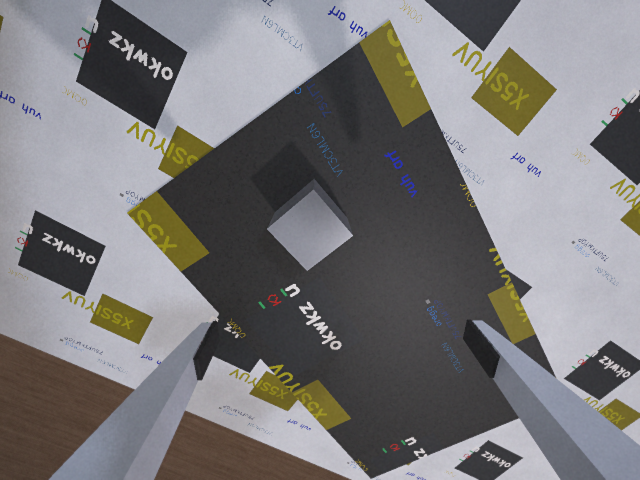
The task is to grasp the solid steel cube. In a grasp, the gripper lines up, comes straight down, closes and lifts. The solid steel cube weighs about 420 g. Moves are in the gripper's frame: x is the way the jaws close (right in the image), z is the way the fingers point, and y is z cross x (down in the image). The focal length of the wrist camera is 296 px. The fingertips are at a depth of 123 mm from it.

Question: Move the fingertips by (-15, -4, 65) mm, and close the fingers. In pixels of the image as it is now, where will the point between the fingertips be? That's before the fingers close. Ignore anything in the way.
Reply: (309, 255)

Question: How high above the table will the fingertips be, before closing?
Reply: 43 mm

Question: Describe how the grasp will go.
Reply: The fingers miss it, and close on air.

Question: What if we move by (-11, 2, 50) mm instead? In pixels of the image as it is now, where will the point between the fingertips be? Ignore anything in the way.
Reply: (316, 276)

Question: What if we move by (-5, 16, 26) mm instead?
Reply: (327, 322)
